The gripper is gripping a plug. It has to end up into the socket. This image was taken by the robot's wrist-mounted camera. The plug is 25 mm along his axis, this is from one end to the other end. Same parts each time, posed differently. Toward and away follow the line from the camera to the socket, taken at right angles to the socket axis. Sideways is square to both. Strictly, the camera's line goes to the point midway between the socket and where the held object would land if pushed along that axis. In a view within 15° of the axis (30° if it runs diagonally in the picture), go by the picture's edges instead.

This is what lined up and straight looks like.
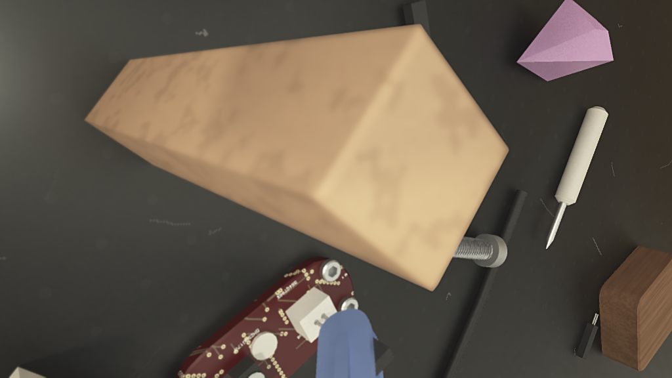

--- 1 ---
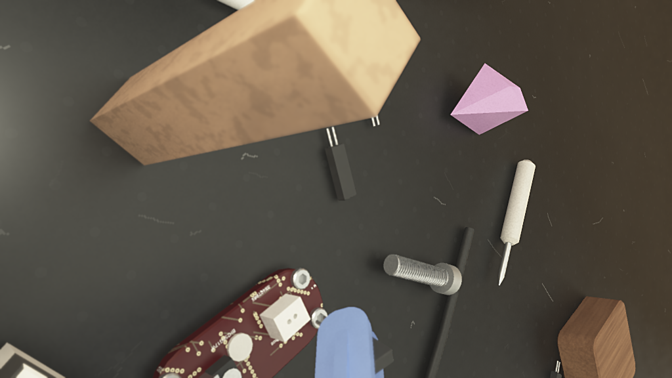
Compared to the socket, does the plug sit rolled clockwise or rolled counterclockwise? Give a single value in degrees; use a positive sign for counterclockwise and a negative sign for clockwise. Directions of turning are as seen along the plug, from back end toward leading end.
-8
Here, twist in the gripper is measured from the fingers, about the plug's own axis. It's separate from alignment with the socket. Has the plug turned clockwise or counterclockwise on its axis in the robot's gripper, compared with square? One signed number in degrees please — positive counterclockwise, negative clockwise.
-15
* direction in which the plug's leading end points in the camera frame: [-0.60, -0.18, 0.78]

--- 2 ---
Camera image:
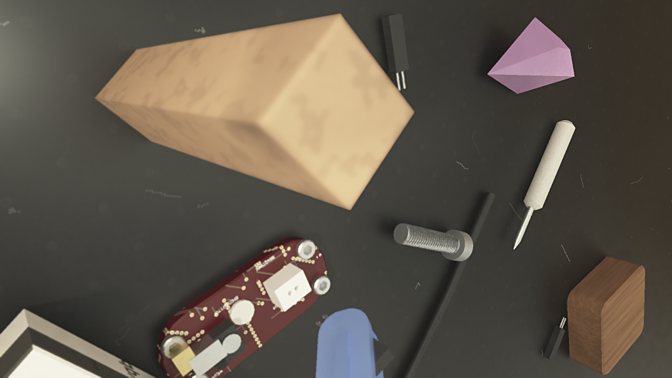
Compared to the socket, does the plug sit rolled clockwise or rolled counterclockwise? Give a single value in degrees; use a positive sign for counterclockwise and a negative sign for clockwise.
5
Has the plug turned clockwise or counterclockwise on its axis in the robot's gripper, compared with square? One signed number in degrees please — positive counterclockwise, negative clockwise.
2
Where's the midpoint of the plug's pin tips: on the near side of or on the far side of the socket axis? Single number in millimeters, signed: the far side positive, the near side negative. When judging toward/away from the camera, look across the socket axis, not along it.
-1.1
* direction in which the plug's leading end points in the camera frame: [-0.60, -0.18, 0.78]

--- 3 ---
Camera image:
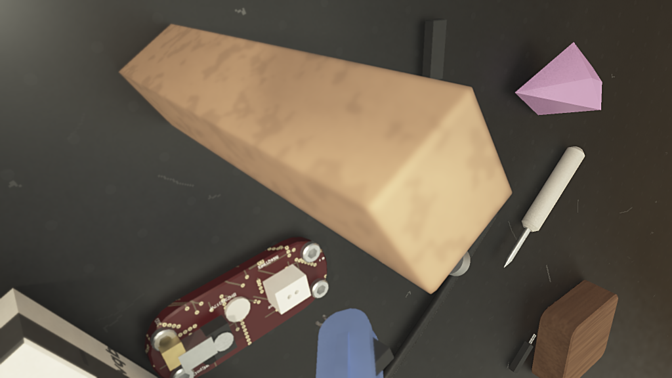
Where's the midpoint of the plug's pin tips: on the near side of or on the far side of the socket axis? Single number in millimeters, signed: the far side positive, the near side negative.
0.0
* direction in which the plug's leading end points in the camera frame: [-0.60, -0.18, 0.78]

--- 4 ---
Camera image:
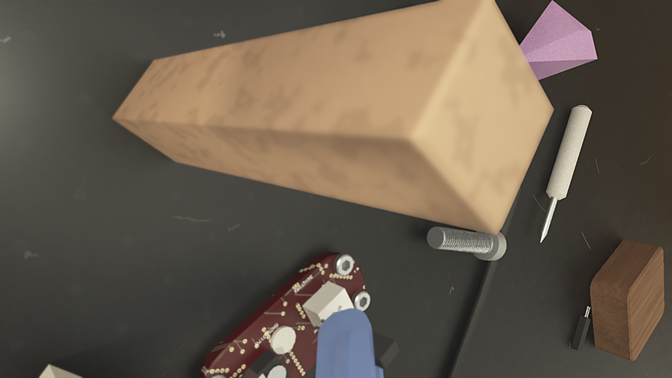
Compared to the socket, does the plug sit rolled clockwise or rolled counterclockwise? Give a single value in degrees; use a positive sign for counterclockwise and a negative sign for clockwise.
0
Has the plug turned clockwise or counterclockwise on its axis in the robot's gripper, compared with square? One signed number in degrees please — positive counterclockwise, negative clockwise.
0
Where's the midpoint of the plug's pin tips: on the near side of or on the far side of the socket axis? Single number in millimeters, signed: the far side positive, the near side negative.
-4.2
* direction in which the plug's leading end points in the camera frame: [-0.68, -0.08, 0.73]

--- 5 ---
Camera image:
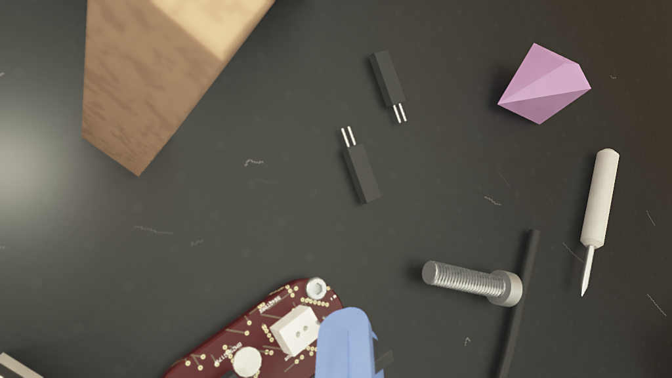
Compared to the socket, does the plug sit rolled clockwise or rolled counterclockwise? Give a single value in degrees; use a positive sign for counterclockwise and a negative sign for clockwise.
-8
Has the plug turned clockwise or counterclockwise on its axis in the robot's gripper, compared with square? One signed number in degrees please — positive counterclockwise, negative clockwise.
-13
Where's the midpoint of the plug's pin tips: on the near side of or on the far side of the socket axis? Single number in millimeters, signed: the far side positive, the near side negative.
3.6
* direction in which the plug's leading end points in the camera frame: [-0.60, -0.18, 0.78]

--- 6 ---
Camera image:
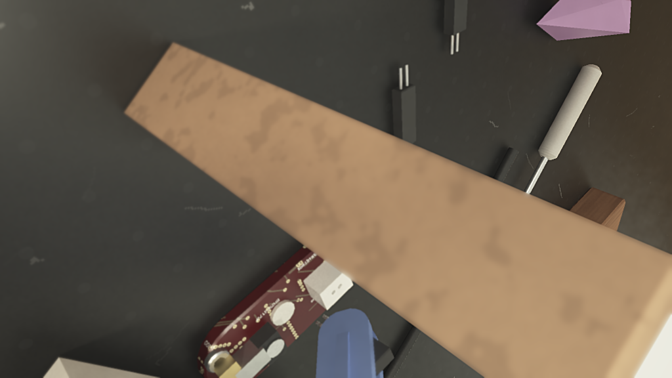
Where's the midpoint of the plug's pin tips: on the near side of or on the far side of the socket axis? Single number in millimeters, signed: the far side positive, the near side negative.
-2.7
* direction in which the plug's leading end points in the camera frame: [-0.60, -0.18, 0.78]

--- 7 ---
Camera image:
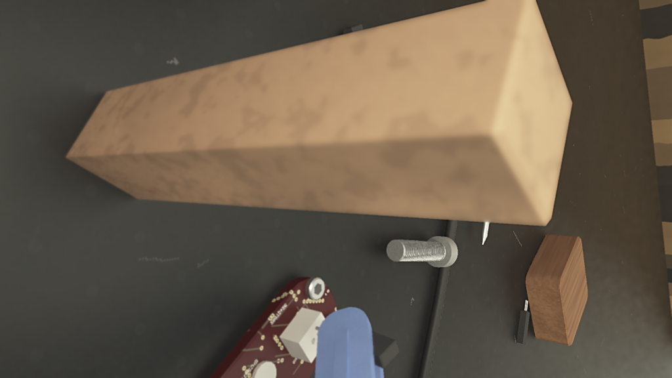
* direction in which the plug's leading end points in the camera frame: [-0.67, -0.06, 0.74]
